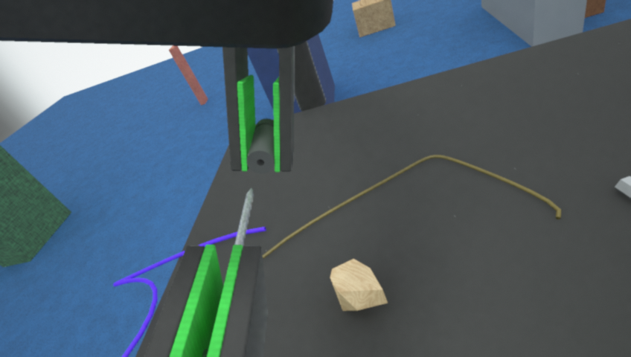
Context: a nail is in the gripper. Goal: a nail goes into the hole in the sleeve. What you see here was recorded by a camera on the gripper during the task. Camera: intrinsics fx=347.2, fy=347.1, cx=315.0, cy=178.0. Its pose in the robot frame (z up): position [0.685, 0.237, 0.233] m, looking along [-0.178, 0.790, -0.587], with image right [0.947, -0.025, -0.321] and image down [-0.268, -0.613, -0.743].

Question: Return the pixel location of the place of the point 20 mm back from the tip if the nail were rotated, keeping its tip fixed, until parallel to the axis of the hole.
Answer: [240, 238]

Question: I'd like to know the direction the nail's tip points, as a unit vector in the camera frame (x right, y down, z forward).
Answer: [-0.01, -0.59, 0.81]

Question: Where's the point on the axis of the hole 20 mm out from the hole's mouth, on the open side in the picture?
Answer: [252, 202]

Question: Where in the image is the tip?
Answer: [251, 188]

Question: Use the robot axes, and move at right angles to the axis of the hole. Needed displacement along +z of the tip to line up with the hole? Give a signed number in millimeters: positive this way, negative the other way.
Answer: -0.4

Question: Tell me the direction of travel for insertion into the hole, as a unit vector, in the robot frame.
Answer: [0.00, 1.00, -0.03]

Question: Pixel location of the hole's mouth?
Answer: [260, 162]

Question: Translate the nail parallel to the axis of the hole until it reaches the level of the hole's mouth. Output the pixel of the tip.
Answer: [257, 162]

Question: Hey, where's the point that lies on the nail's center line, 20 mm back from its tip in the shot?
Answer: [240, 238]
